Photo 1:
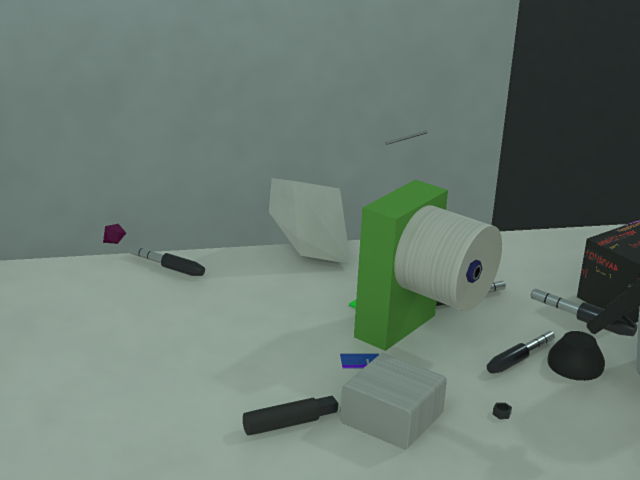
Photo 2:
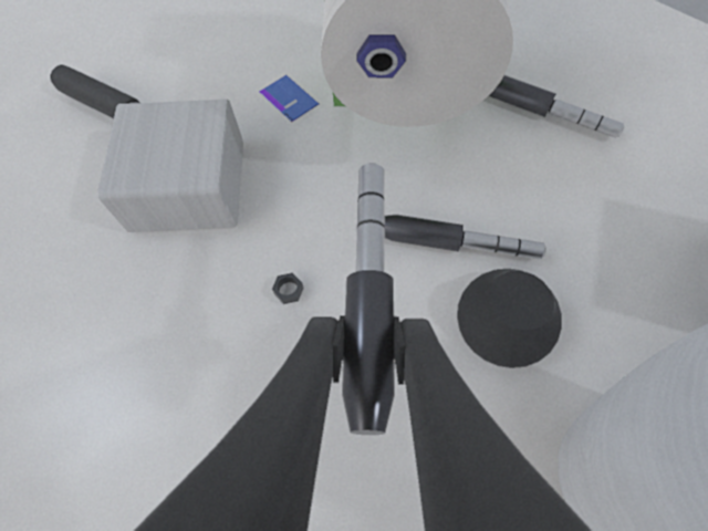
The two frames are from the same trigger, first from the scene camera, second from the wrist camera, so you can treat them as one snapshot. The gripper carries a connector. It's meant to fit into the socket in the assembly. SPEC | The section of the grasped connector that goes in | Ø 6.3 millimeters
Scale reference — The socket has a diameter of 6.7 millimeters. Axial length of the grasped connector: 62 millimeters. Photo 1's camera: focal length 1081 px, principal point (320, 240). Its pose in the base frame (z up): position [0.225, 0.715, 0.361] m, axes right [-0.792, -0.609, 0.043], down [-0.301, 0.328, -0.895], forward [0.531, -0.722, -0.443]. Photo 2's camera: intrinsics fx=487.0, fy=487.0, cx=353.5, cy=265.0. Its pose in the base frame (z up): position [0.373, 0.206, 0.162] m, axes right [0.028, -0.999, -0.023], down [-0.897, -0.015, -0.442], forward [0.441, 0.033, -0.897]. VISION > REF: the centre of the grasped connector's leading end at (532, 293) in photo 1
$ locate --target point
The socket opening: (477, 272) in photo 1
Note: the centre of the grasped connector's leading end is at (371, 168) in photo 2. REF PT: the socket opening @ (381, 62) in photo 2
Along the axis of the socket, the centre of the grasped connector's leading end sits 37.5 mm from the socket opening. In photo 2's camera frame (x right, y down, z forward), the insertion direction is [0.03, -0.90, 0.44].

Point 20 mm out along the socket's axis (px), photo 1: (507, 283)
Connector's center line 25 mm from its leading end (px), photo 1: (572, 307)
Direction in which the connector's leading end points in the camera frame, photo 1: [-0.79, -0.30, 0.53]
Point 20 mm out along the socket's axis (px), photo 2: (381, 116)
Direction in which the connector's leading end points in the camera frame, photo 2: [0.03, -0.90, 0.44]
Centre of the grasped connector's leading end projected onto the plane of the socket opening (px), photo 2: (373, 59)
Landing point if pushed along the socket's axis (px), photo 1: (475, 272)
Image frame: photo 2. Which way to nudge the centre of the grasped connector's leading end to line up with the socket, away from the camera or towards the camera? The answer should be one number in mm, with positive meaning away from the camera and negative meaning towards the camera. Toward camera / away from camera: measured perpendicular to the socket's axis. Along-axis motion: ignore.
+0.9
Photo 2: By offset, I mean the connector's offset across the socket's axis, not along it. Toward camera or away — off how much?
0.9 mm toward the camera.
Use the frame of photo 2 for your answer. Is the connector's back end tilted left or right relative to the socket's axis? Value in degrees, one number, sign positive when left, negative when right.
0
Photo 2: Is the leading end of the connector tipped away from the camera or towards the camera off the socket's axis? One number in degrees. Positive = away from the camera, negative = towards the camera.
0
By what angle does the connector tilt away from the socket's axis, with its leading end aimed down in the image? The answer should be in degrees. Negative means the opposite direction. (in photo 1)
0
